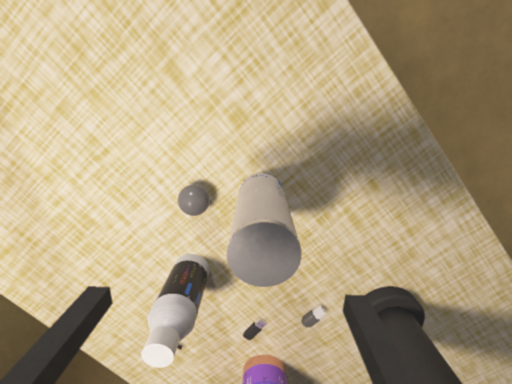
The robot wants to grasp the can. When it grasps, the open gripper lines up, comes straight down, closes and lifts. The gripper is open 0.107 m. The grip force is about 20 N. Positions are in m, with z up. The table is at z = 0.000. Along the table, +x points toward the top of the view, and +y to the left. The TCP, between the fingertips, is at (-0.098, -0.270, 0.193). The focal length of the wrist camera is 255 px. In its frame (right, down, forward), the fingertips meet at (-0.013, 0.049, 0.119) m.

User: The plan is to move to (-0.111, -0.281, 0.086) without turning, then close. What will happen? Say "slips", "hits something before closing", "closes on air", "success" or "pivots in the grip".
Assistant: success
